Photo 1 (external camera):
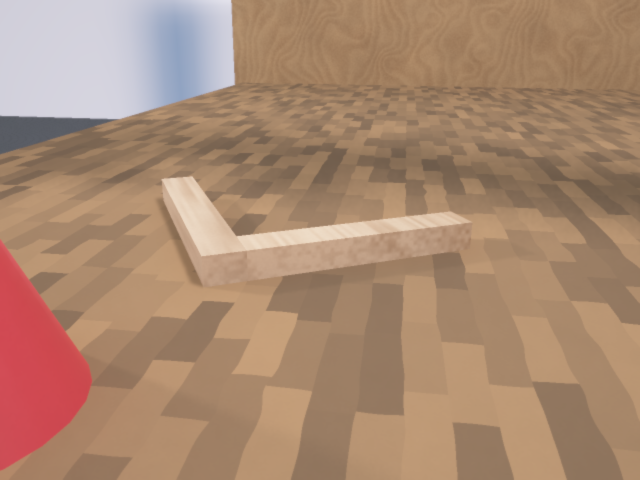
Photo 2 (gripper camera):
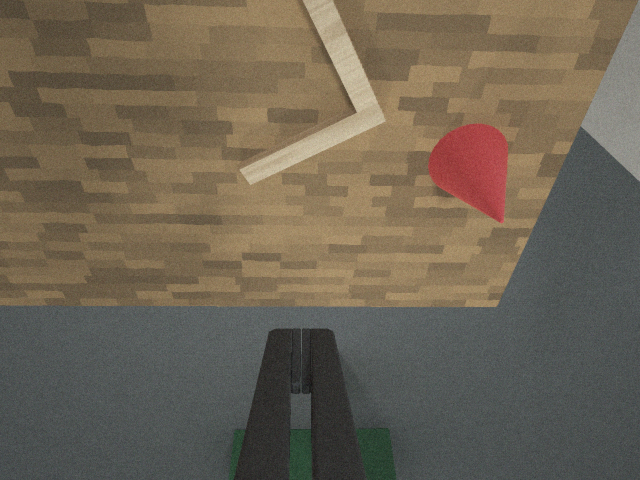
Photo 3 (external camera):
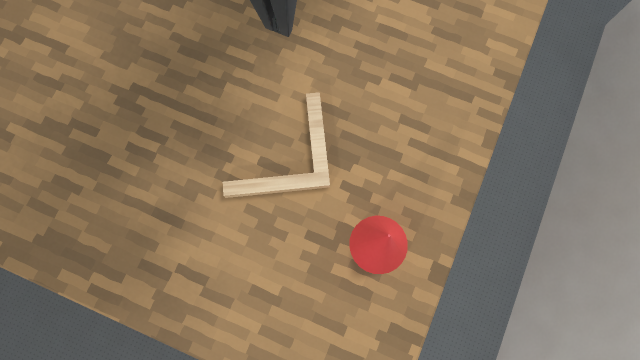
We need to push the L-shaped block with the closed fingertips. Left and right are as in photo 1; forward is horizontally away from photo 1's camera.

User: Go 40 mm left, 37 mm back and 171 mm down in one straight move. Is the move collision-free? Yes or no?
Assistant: Yes
